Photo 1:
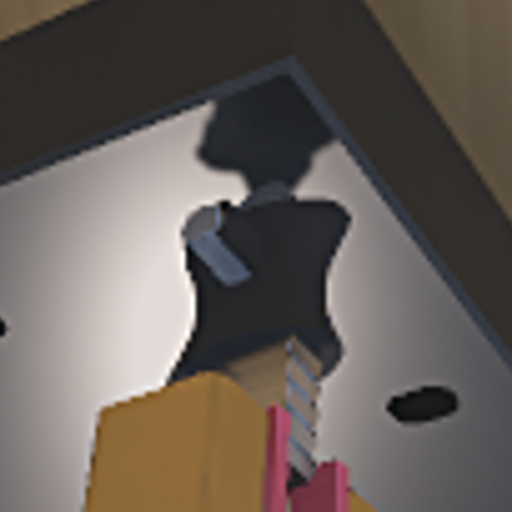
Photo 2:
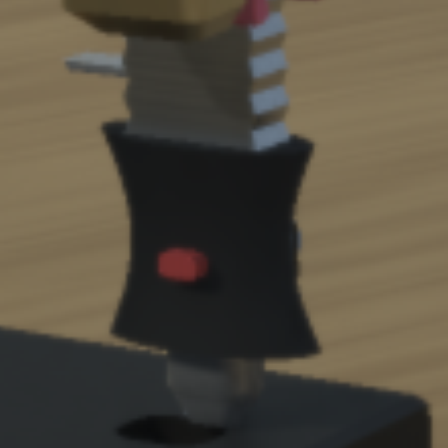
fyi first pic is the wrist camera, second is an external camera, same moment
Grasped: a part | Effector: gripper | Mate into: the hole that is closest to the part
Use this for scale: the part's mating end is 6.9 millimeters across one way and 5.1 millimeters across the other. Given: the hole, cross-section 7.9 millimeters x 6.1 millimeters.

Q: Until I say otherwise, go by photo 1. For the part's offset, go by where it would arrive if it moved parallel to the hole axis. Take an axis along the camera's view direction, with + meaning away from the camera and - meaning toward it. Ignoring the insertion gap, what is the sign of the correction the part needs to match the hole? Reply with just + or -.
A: +
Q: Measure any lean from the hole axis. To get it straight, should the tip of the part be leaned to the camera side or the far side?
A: Lean it 3° to the camera side.
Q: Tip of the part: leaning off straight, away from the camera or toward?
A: Away
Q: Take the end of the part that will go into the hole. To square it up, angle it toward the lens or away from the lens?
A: Toward the lens
